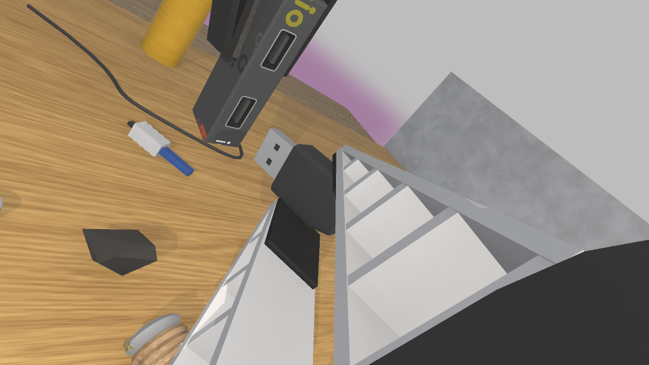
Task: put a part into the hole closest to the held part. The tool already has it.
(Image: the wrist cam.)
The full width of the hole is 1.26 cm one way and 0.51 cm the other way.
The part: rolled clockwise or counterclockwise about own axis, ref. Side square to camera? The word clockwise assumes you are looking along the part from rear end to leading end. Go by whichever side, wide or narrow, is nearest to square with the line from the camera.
Counterclockwise
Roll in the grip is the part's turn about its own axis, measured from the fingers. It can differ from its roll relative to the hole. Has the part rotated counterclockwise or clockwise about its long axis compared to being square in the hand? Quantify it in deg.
11 deg counterclockwise
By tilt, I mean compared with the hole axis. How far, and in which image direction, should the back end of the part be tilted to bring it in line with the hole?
19° to the left
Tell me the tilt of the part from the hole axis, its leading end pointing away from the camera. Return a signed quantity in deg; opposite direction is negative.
-4
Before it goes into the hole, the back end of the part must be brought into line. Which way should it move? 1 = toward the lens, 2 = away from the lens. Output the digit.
1
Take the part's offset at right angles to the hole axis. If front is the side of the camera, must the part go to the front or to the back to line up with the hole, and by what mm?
To the front, 2.6 mm.
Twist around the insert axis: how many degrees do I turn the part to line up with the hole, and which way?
5°, counterclockwise
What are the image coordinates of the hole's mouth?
(240, 113)
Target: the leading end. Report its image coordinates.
(265, 144)
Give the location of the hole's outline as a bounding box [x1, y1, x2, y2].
[225, 96, 256, 128]
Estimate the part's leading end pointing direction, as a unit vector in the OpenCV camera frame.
[-0.69, -0.61, 0.39]
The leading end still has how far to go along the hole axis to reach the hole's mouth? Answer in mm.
14.2 mm
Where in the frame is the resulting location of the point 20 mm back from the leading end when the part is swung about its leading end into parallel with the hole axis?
(288, 192)
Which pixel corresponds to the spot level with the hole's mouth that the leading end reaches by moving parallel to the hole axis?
(251, 114)
